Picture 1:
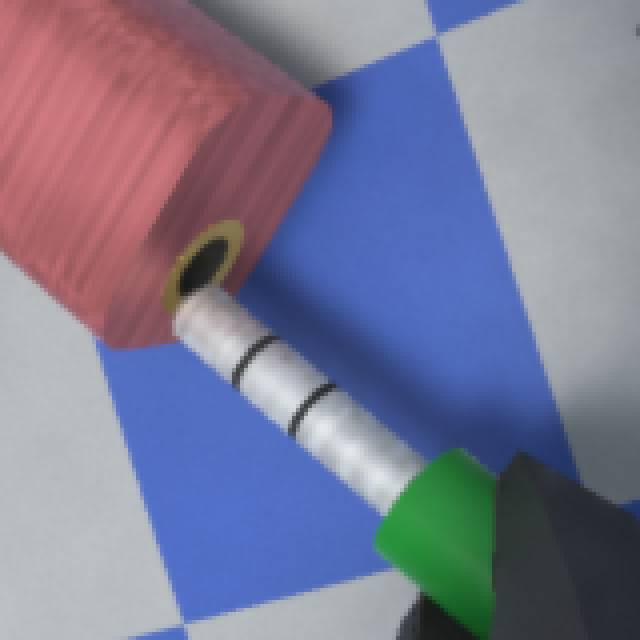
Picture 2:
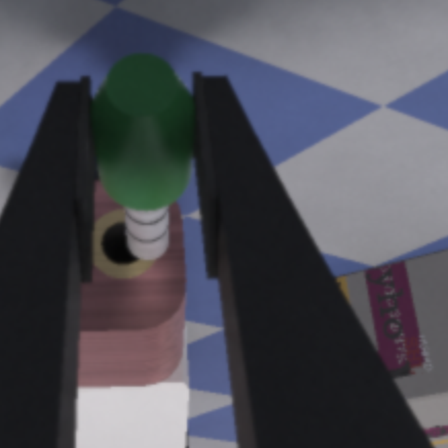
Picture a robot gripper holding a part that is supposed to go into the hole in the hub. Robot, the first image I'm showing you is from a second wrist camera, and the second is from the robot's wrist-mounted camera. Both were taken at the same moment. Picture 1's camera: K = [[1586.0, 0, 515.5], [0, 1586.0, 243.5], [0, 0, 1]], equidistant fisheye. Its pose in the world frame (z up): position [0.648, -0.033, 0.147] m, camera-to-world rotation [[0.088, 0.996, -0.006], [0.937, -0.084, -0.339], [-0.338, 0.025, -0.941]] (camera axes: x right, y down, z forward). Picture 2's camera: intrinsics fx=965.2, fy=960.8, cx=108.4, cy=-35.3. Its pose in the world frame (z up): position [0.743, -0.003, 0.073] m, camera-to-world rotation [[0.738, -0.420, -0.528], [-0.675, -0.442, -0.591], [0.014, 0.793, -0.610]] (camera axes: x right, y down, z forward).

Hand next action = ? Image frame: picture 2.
Tilt the part's back end 3.1° away from the viewer, pivoting on its tip. Shift the part 4 mm to the left. Then slide it straight in.
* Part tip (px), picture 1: (190, 305)
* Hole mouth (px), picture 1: (203, 267)
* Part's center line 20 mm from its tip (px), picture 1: (339, 432)
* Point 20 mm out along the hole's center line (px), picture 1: (358, 391)
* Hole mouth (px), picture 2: (123, 243)
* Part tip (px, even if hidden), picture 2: (148, 241)
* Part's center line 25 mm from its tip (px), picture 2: (145, 180)
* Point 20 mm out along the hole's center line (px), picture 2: (118, 189)
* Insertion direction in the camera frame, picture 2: [0.05, 0.61, 0.79]
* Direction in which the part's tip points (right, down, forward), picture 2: [0.05, 0.56, 0.82]
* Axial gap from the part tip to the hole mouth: 1 mm
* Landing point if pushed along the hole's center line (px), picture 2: (148, 243)
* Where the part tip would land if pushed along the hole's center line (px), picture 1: (183, 299)
